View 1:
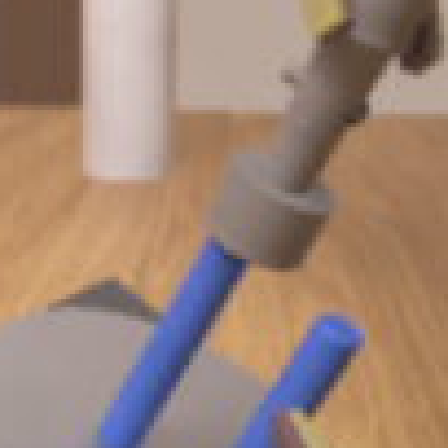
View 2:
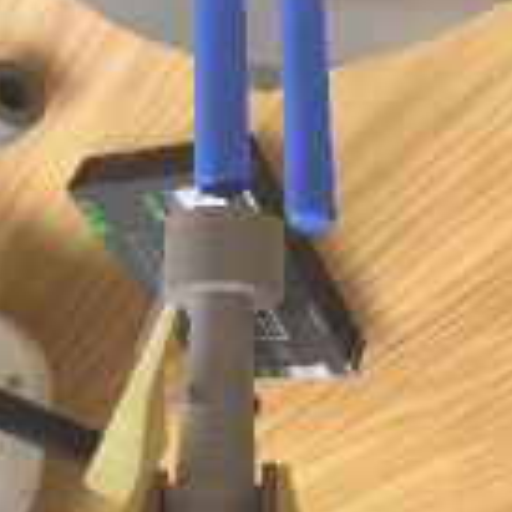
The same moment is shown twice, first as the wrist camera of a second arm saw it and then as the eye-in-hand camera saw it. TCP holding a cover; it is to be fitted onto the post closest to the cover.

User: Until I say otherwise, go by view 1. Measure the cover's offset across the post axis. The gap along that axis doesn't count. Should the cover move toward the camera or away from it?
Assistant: away

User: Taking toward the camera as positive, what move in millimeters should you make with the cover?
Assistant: -2.9 mm

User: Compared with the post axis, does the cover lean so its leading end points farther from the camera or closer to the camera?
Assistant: farther

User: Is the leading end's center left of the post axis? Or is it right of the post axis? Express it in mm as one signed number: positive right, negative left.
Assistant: 2.5

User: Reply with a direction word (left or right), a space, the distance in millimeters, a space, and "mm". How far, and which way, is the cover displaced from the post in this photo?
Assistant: right 2.5 mm

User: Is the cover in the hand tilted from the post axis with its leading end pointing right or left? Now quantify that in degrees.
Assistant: right, 2 degrees
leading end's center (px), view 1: [252, 238]
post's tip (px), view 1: [231, 246]
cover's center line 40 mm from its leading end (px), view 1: [358, 42]
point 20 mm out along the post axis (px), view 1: [285, 155]
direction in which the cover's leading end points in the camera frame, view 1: [-0.38, 0.83, 0.41]
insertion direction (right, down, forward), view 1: [-0.43, 0.82, 0.38]
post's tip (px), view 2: [222, 189]
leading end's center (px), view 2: [225, 223]
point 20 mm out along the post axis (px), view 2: [225, 307]
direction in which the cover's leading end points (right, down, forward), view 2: [-0.01, -0.95, 0.32]
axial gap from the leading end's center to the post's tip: 4.6 mm
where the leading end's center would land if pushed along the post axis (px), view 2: [225, 197]
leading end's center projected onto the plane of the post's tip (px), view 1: [240, 259]
